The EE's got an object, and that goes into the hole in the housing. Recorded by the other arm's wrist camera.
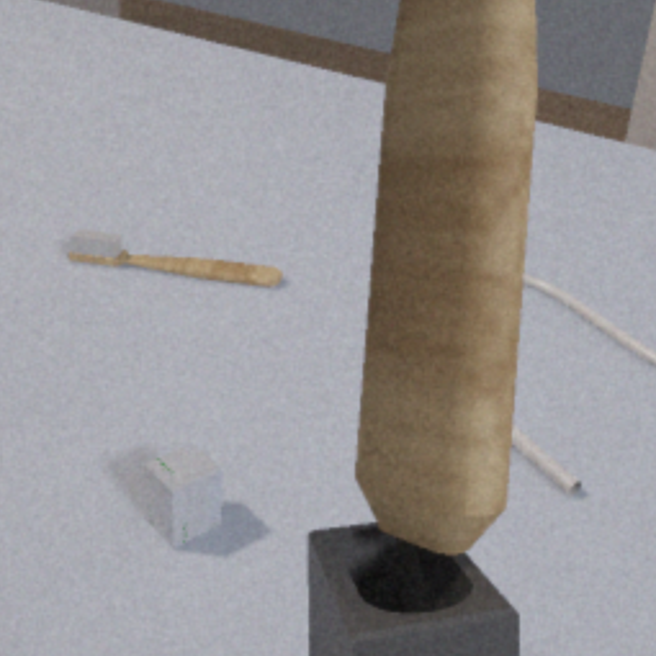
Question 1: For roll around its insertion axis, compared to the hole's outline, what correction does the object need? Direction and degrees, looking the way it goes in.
Clockwise 30.7°
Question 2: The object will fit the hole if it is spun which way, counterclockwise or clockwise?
clockwise
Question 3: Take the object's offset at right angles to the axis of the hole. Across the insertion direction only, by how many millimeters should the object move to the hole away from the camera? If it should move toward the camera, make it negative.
-3 mm
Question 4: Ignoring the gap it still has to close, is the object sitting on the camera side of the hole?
No
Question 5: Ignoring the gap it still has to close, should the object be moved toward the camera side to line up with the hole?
Yes
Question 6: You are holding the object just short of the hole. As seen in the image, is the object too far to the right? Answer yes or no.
Yes
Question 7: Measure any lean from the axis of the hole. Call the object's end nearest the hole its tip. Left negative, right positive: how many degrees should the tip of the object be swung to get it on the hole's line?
4.5°
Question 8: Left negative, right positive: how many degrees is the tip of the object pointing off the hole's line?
-4.5°
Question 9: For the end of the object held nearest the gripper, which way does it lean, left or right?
right
